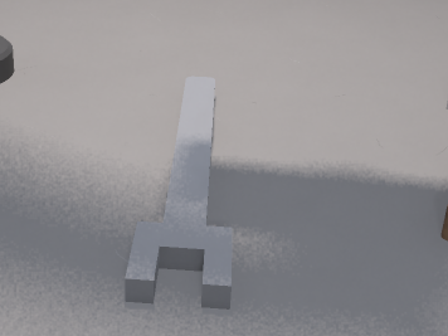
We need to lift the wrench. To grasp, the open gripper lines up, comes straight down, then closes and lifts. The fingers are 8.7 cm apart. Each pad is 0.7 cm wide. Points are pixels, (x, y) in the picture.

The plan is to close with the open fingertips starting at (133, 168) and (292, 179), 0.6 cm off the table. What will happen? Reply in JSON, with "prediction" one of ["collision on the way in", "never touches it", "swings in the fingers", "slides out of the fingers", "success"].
{"prediction": "success"}
